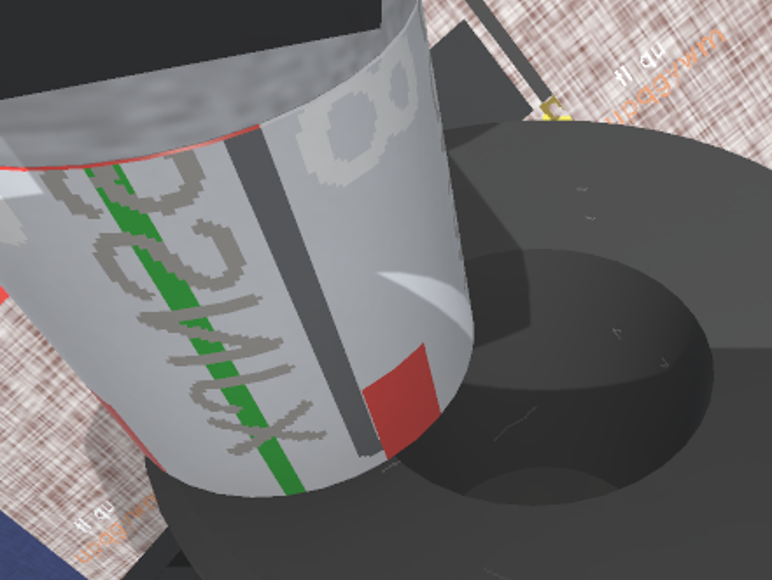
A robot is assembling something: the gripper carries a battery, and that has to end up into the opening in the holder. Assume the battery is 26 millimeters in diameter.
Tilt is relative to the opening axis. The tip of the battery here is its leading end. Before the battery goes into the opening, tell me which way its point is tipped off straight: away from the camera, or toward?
Away
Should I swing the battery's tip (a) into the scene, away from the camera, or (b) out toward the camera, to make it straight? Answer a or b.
b
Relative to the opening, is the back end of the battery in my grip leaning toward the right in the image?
No
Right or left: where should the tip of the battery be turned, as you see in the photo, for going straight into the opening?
left
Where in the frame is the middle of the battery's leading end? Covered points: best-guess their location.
[304, 347]
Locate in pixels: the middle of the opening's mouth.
[537, 356]
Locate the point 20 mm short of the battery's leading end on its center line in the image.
[202, 117]
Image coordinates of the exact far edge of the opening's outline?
[502, 251]
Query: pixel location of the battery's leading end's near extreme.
[313, 493]
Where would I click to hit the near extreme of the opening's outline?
[586, 499]
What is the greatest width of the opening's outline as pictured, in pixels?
354 px
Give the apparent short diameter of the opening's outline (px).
255 px
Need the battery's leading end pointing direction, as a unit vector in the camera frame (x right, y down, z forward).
[0.01, 0.63, 0.78]
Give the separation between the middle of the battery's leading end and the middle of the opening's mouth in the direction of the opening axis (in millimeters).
1 mm
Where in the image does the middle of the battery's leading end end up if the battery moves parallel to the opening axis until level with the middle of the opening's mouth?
[308, 358]
